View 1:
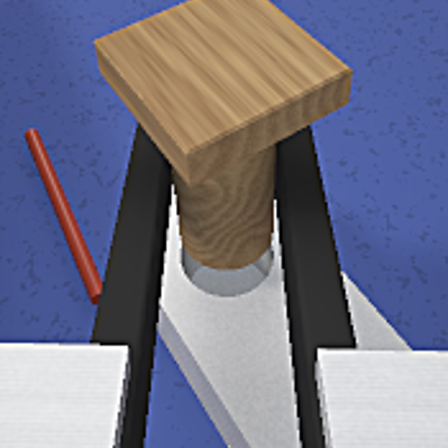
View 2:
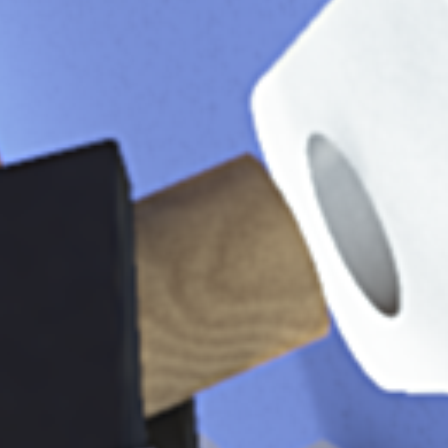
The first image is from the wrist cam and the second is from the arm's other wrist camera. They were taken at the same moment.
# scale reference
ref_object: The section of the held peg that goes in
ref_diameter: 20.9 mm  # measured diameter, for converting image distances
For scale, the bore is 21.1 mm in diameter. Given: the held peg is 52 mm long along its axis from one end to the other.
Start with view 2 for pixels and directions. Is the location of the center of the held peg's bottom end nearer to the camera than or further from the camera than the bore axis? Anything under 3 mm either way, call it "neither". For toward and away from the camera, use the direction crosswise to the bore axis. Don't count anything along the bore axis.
neither

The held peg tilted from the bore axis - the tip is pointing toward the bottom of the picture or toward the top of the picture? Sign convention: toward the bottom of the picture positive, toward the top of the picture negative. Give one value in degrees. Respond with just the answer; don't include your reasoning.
0
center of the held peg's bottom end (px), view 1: [226, 228]
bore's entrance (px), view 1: [226, 254]
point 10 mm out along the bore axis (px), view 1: [225, 228]
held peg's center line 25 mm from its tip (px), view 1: [222, 155]
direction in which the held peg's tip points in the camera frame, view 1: [0.05, 0.73, 0.68]
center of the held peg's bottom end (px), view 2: [283, 244]
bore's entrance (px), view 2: [352, 226]
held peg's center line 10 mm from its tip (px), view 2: [196, 283]
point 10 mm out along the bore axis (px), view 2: [266, 265]
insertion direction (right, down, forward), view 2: [0.92, -0.38, 0.08]
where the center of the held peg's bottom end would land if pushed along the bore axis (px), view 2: [343, 217]
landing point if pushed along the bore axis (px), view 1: [227, 246]
